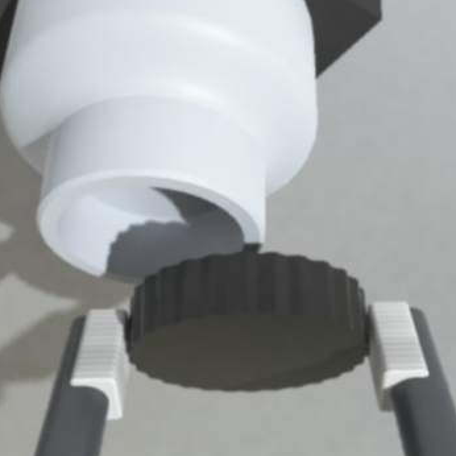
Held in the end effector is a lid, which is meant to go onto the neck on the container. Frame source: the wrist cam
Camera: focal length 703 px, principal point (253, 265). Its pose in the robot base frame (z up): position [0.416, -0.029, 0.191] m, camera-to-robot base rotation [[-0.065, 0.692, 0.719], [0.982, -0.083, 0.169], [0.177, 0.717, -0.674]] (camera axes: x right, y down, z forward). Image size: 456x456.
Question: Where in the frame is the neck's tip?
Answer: (152, 238)

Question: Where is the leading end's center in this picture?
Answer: (247, 304)

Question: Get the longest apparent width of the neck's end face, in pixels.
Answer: 220 px

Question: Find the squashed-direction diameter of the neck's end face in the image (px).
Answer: 109 px

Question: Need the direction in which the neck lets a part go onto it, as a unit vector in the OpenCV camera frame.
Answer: [0.00, -0.88, 0.47]

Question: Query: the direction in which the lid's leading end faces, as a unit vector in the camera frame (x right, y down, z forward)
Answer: [-0.03, -0.90, 0.44]

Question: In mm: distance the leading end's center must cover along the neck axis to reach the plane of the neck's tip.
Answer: 8.5 mm

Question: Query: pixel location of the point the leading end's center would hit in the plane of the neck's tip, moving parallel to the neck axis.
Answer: (248, 273)

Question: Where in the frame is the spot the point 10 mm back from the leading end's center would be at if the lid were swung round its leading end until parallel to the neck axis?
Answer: (247, 343)

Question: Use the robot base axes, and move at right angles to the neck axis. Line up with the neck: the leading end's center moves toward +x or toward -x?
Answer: -x

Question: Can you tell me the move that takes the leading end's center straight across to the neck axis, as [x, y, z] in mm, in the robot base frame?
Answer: [-14.7, -22.9, 0.4]

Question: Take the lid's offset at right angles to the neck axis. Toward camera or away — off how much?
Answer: 14.9 mm away from the camera.

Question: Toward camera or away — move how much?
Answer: 14.9 mm toward the camera.

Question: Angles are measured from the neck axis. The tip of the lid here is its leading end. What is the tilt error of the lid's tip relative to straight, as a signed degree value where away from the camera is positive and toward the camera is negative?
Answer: -2°

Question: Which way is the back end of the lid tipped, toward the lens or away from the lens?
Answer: Away from the lens

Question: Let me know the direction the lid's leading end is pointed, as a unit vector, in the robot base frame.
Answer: [-0.30, 0.12, -0.95]

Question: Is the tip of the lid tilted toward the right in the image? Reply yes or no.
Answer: no

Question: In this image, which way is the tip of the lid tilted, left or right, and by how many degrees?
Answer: Left, 2 degrees

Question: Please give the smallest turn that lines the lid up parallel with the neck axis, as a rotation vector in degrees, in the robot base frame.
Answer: [2, -1, -1]
